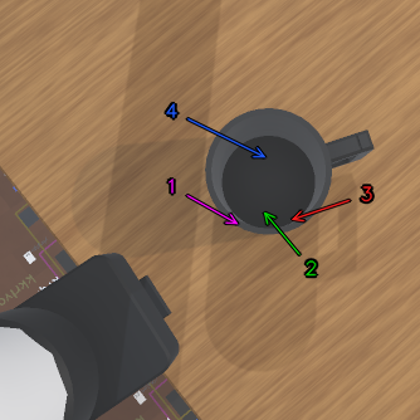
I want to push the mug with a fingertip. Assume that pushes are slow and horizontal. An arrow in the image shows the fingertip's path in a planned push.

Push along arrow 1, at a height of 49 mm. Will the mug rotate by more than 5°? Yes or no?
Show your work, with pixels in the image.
The push goes from (187, 195) to (236, 223).
In the image, it goes mostly right.
The center of mass is at (278, 174).
The push's line passes below the center of mass.
Pushing right, below the center of mass, turns it counterclockwise.
Answer: Yes
